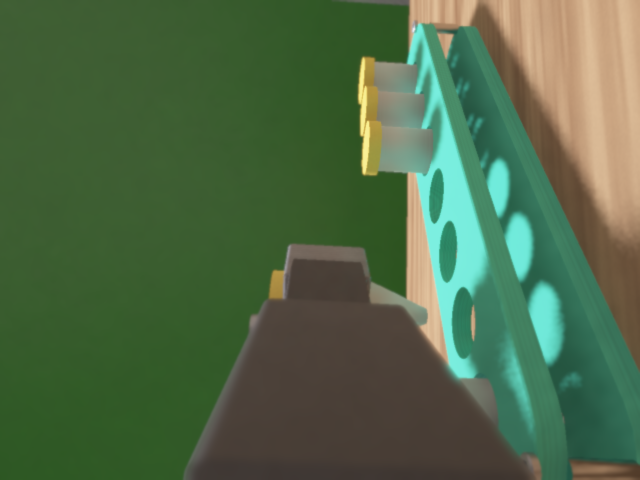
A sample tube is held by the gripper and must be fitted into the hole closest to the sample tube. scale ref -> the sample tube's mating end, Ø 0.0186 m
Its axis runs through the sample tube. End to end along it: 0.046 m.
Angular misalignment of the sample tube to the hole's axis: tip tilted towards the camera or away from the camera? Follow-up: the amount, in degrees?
0°
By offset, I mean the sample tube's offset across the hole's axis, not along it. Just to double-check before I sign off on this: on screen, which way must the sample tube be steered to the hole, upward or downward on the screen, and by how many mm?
Downward, 1 mm
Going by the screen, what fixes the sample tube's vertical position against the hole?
Bring it lower
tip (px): [425, 316]
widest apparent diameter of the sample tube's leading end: 16 px
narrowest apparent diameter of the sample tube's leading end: 4 px
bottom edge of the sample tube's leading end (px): [425, 324]
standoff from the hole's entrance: 11 mm
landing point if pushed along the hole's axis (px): [462, 318]
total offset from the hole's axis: 1 mm
